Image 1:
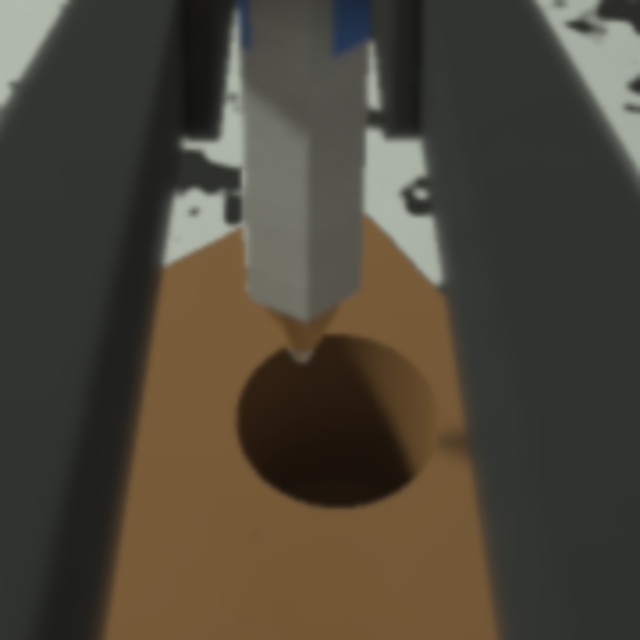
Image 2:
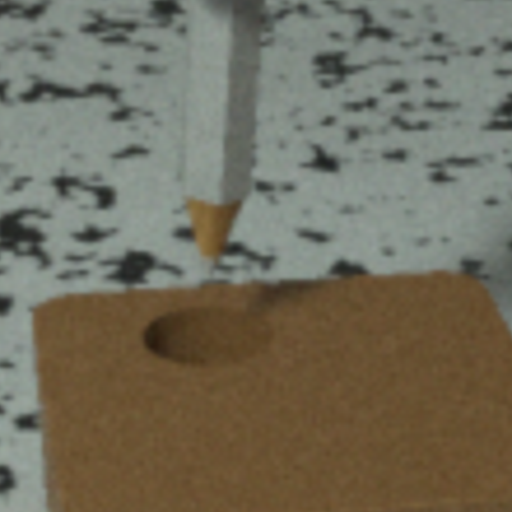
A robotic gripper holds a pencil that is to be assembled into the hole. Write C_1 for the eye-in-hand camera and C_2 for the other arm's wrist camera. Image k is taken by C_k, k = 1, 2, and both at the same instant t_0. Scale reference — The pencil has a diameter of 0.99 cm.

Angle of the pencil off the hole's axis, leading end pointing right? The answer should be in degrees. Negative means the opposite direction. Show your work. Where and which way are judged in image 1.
Leading end at (301,358)
30 mm back along its center line: (302,122)
If it were straight, that would be at (304,94)
The difference has a component of 1.0 px left
At about 14.06 px/mm, that's 1.0 / 14.06 = 0.1 mm
Its tail end leans asin(0.1 / 30) = 0° that way
Final answer: 0
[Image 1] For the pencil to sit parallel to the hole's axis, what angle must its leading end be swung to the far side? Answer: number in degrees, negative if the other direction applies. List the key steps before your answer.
If it were straight, the pencil would be seen about 37° from end-on
It's seen about 32° from end-on
Its tail end leans 37 - 32 = 5° to the near side, so its leading end points to the far side
Final answer: -5
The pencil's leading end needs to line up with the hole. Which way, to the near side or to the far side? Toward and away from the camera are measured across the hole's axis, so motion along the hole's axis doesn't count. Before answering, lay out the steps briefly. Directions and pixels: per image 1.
Image 1: leading end at (301,358), hole at (337,417)
Image 2: leading end at (209,275), hole at (207,336)
Let g be the gap along the axis, d the offset away from image 1's camera, and s the offset to the right in image 1
s ≈ -3.1 mm
In image 1 it looks 4.5 mm out along the axis: 0.58 g + 0.81 d + 0.01 s = 4.5
In image 2 it looks 7.9 mm out along the axis: 0.89 g + 0.22 d + 0.41 s = 7.9
Solving: g = 10.8 mm, d = -2.2 mm
Final answer: Far side
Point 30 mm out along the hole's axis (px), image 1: (344,176)
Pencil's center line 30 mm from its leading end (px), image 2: (222,58)
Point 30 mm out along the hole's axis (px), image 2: (201,125)
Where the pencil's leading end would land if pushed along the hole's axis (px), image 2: (211,348)
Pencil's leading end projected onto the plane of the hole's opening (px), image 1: (301,438)
